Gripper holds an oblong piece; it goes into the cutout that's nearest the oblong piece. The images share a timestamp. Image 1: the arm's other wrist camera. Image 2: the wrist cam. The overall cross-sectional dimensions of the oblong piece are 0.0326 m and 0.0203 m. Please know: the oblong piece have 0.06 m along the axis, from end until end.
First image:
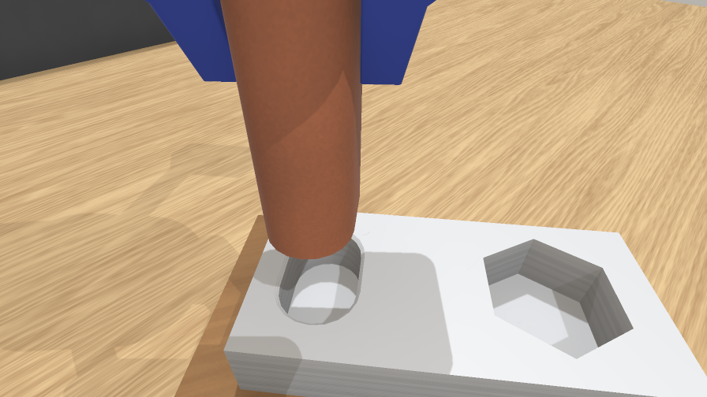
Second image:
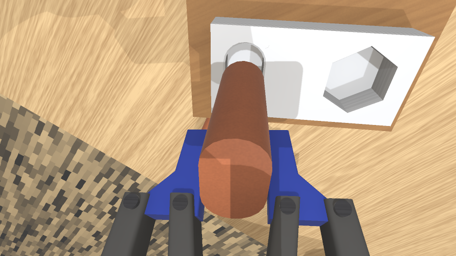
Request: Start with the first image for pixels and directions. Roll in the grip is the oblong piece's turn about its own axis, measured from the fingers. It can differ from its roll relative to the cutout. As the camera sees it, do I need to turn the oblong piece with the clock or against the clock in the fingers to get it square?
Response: against
